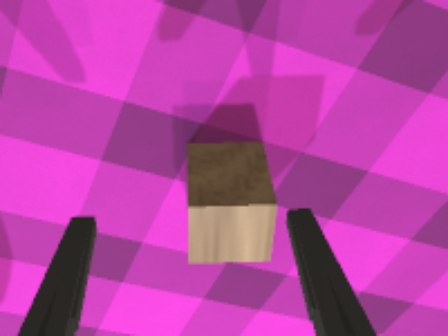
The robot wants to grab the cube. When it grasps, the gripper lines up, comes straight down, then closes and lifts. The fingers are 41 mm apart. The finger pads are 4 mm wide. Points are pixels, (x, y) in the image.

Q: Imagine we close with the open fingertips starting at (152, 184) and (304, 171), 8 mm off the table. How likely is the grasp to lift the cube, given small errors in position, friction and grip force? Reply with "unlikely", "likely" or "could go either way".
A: likely
